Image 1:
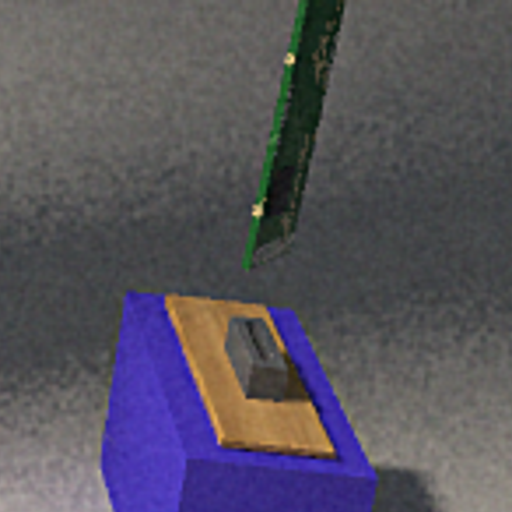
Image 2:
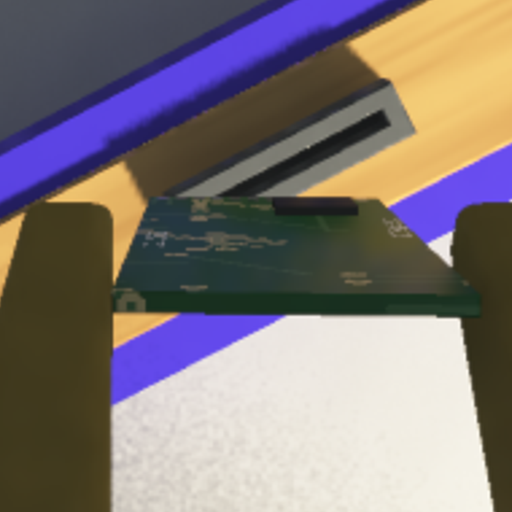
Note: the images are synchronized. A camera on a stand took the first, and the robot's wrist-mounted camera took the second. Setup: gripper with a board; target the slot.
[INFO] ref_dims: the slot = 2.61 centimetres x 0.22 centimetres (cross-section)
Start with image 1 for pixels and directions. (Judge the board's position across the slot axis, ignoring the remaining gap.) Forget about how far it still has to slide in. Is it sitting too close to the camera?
No
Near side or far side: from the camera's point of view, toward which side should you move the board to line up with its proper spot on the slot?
Near side
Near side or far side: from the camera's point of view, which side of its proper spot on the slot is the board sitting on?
Far side
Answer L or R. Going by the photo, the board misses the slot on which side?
L
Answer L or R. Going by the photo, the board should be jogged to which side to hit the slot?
R
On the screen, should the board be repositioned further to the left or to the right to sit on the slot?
It should be repositioned further to the right.
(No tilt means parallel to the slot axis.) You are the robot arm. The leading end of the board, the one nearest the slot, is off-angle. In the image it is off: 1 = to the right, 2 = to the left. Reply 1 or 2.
2
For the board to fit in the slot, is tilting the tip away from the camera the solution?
Yes
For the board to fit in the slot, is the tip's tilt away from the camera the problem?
No
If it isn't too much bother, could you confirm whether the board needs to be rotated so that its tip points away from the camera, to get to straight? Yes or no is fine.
Yes
